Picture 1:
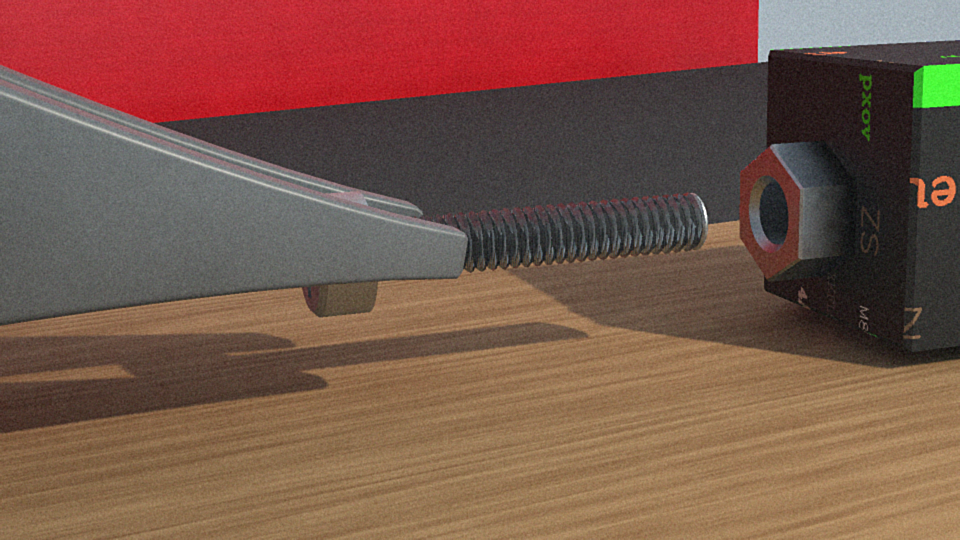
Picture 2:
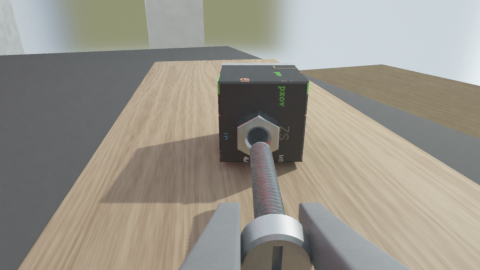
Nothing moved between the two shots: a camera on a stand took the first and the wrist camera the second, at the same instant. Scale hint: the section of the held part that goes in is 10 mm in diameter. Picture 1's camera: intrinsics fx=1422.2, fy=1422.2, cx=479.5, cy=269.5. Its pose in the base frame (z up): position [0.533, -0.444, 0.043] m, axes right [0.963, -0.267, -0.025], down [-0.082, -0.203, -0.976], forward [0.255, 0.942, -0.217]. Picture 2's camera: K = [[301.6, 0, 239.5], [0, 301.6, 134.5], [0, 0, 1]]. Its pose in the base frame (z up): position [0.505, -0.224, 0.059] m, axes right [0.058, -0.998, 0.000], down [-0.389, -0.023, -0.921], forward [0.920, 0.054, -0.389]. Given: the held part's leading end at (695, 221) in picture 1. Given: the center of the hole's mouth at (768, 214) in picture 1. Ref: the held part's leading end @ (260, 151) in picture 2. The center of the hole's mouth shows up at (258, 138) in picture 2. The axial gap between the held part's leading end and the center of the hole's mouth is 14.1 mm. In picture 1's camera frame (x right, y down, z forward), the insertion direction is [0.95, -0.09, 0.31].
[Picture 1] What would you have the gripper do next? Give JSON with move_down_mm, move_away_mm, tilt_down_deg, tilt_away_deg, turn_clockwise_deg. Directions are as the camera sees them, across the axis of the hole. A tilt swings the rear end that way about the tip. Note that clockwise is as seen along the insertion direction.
{"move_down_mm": -0.1, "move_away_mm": 0.3, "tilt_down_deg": 0, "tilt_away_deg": 0, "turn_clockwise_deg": 0}
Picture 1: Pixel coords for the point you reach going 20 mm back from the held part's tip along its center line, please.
(585, 231)
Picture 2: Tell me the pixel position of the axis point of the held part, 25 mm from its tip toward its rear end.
(264, 180)
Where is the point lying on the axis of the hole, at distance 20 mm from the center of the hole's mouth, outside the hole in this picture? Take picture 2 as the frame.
(260, 157)
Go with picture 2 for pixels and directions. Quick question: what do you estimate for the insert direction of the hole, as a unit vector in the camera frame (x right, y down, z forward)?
[0.00, -0.39, 0.92]
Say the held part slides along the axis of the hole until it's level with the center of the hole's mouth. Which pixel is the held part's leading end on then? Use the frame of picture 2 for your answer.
(258, 138)
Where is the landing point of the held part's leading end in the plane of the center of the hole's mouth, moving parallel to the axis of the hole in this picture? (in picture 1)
(769, 214)
